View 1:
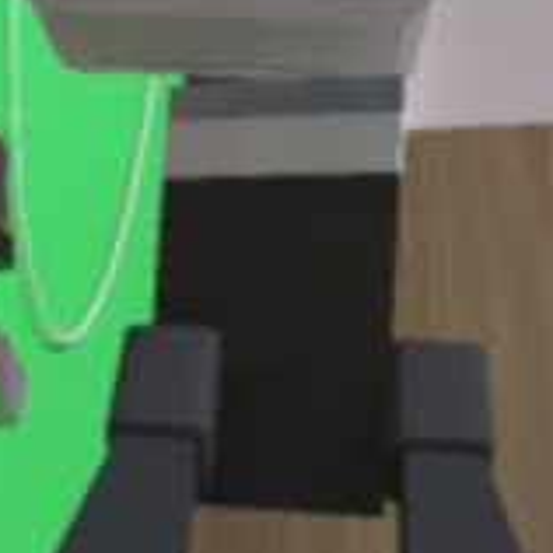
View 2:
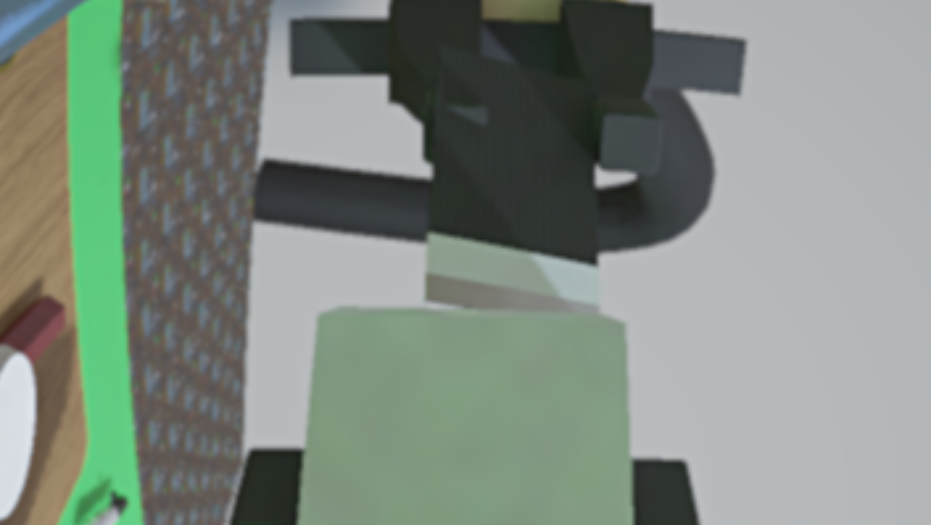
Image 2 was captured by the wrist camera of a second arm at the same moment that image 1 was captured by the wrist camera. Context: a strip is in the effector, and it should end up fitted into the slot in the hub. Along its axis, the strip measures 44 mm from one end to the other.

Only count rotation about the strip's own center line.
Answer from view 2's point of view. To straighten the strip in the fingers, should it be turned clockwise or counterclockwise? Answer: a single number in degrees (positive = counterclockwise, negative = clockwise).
19
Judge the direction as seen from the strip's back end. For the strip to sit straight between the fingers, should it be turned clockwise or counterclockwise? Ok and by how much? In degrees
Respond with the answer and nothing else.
clockwise, 19°
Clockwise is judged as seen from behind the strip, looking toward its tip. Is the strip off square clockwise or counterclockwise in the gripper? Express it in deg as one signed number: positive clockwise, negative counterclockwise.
-19
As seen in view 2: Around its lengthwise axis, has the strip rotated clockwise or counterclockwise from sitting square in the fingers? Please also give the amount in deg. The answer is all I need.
clockwise, 19°
